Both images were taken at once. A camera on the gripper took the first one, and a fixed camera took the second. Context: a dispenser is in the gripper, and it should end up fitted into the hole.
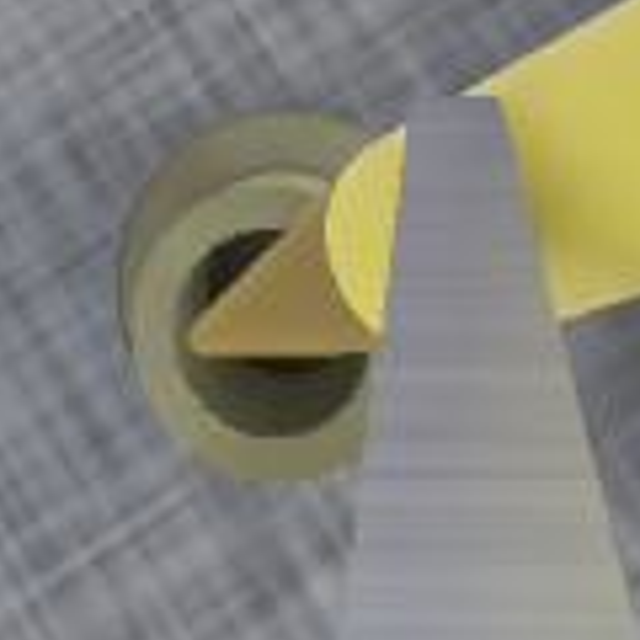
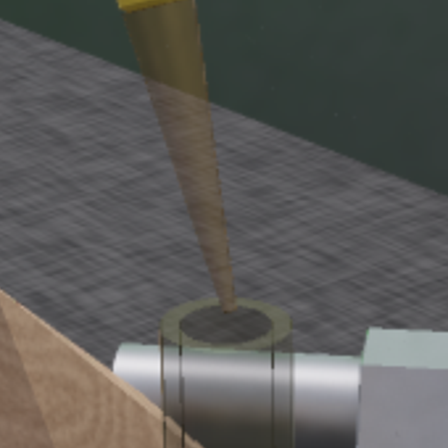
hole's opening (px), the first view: [271, 332]
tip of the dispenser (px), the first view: [203, 338]
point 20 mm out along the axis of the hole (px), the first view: [262, 356]
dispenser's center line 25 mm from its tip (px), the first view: [305, 294]
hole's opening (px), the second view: [225, 324]
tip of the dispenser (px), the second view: [229, 311]
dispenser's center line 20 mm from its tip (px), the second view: [199, 181]
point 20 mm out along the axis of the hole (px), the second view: [223, 202]
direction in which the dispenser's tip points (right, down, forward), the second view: [0.23, 0.97, 0.00]
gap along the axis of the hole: 4.3 mm
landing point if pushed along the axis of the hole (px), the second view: [230, 337]
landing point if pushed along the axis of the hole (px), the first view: [206, 334]
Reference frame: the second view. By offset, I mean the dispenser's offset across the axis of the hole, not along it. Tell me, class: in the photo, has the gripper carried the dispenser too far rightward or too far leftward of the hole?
It has carried it too far rightward.
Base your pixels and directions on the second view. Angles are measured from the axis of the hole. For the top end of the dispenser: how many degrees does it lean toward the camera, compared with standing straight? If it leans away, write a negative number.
-17°
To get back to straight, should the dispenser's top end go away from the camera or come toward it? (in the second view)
Toward
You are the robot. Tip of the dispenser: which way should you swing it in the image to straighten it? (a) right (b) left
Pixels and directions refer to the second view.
b
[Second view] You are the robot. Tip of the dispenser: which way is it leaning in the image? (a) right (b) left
a
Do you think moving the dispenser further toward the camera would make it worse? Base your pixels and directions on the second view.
Yes
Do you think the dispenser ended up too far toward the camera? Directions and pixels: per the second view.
Yes
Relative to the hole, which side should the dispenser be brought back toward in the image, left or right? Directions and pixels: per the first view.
Right
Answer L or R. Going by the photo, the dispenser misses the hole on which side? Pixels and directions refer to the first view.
L
